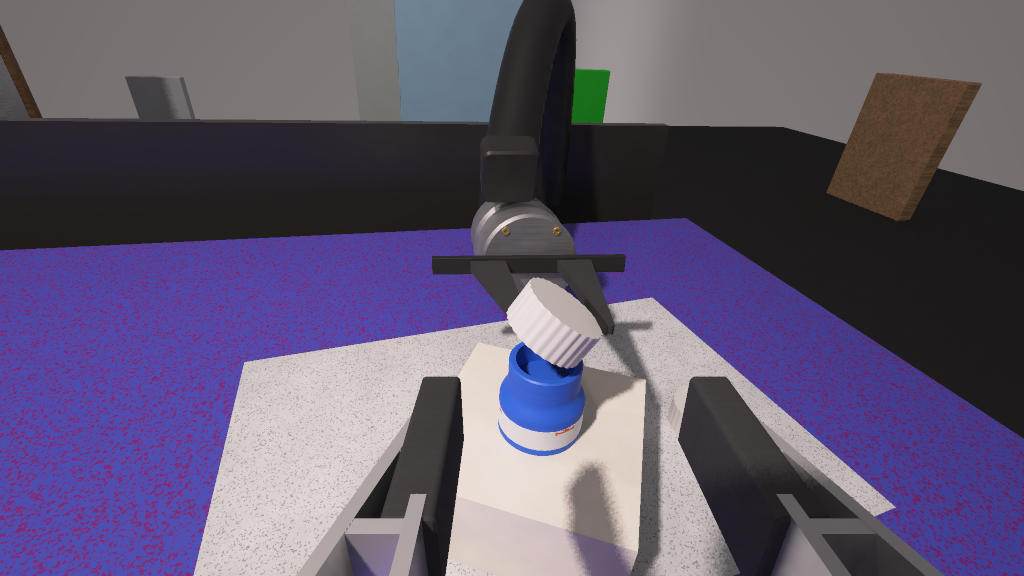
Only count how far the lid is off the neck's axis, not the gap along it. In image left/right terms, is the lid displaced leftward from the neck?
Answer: Yes
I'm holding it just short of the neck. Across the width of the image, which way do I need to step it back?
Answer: To the right.
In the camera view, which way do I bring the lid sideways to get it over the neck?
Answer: To the right
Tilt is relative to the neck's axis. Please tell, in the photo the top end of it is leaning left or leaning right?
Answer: right
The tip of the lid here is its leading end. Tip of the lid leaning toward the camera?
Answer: Yes
